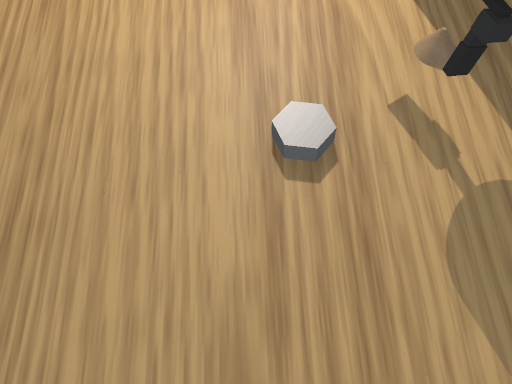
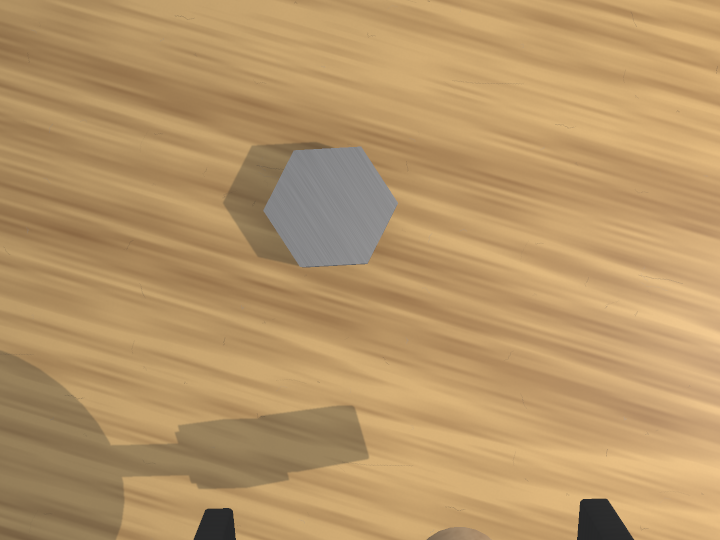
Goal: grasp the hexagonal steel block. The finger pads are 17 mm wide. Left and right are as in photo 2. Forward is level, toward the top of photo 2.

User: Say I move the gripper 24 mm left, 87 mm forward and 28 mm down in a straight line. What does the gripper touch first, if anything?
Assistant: Nothing
